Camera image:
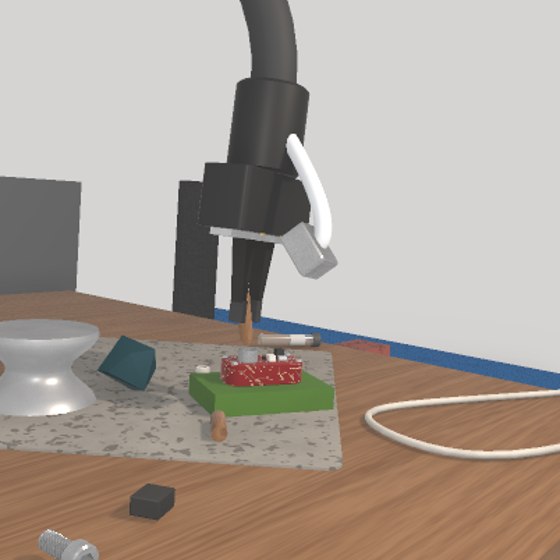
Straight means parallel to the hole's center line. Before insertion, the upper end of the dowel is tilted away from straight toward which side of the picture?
Left
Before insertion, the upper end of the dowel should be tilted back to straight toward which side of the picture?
Right
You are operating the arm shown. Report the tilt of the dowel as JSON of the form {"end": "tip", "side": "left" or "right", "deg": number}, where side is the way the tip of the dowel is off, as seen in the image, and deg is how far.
{"end": "tip", "side": "right", "deg": 8}
